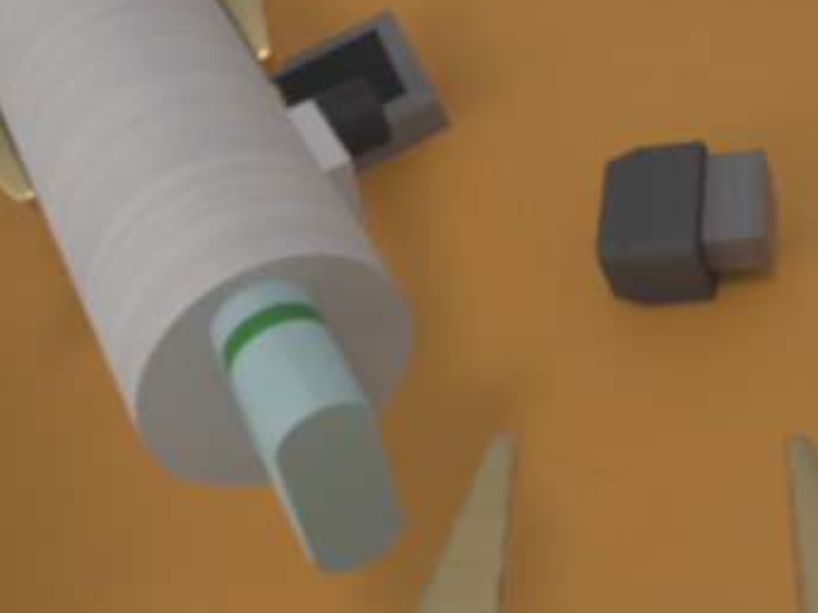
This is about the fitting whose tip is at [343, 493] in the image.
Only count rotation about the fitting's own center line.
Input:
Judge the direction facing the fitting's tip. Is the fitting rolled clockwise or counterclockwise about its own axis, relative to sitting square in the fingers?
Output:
clockwise
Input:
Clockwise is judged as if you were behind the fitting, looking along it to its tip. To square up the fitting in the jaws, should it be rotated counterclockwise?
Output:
no
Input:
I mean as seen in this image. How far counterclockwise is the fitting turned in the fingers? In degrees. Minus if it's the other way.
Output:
-12
